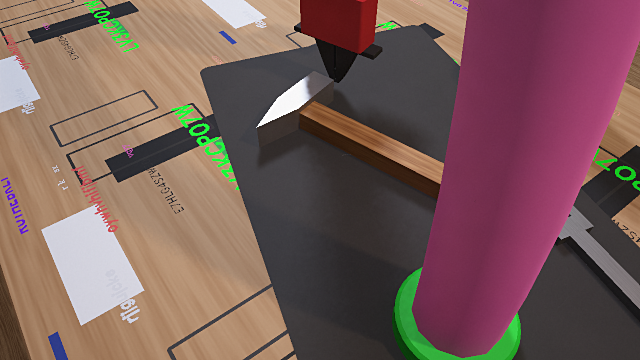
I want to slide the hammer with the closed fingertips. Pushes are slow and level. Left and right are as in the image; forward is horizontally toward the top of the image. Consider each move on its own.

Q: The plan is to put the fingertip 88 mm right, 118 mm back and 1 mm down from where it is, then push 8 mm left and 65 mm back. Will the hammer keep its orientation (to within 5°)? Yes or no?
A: No

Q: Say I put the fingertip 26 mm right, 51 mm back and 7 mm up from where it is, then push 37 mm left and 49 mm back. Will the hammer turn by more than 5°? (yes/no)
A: yes

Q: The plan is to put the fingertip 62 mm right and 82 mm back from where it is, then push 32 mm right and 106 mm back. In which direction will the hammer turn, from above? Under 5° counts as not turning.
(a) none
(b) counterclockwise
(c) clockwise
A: c

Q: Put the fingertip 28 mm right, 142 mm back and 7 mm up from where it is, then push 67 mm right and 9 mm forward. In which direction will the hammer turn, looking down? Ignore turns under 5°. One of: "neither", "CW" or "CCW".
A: CCW

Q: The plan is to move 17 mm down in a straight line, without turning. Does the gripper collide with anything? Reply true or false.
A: true

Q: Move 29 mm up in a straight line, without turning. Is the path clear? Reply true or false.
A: true

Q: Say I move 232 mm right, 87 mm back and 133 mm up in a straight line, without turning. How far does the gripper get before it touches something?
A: All the way

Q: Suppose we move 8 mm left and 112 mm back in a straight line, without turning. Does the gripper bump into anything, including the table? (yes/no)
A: yes
